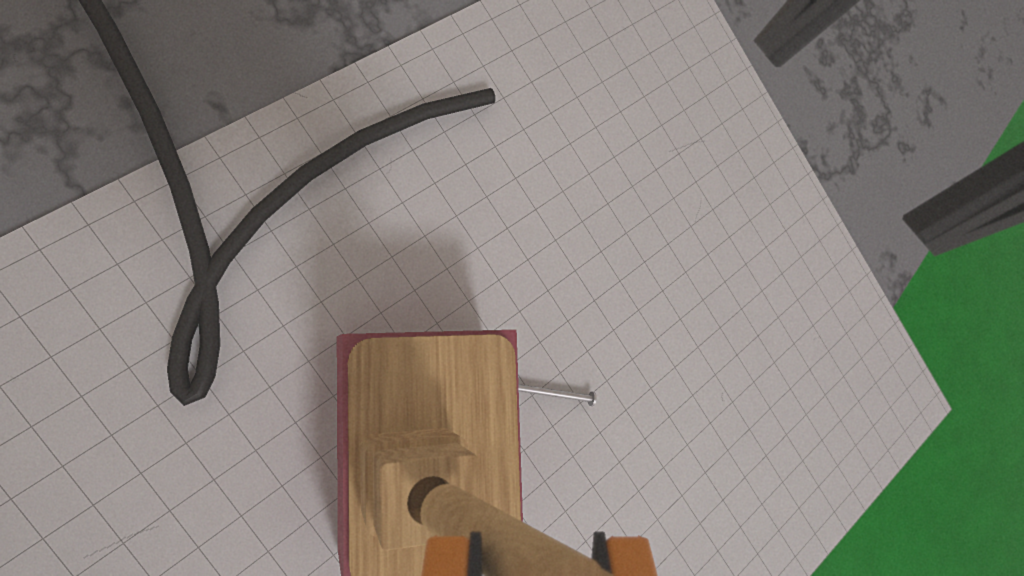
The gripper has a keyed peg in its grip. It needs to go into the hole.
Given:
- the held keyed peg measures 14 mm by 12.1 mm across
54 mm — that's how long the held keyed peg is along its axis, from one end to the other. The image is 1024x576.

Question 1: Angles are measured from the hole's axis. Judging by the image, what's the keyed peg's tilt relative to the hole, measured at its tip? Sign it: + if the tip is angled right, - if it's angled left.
-10.8°

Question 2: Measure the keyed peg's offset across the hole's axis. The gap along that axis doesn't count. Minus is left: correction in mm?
-1.3 mm

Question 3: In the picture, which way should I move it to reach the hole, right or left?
left

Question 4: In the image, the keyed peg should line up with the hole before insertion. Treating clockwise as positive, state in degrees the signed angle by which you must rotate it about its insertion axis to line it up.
-2.3°

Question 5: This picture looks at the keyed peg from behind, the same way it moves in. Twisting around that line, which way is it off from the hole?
Clockwise.
